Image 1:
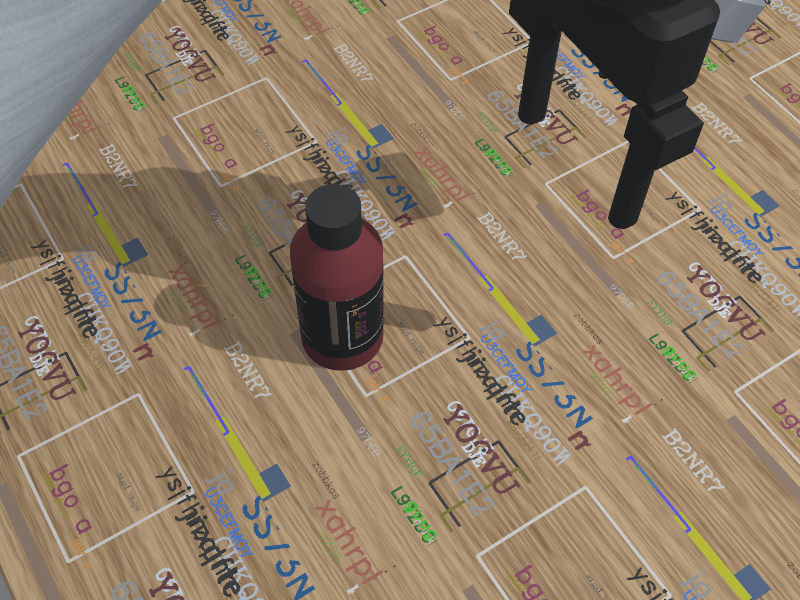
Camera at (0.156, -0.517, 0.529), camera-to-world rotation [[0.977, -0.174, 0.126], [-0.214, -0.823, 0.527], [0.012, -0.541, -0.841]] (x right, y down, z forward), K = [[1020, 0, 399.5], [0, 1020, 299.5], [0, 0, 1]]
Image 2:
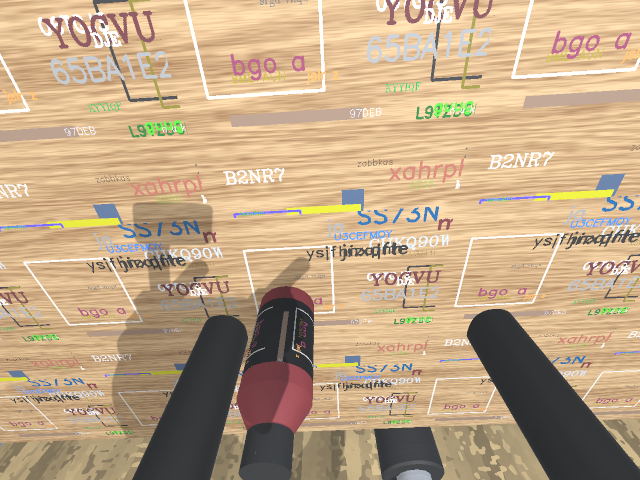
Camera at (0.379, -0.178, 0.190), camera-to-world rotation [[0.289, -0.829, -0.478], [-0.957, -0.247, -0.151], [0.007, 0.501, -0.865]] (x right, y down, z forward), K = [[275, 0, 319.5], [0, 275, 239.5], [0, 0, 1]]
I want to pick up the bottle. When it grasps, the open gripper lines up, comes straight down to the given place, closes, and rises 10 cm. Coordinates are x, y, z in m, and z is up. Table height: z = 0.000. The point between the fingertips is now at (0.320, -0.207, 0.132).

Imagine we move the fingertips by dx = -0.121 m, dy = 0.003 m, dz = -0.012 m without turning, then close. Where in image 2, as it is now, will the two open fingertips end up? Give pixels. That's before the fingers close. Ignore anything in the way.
(210, 460) and (330, 458)

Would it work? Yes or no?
Yes
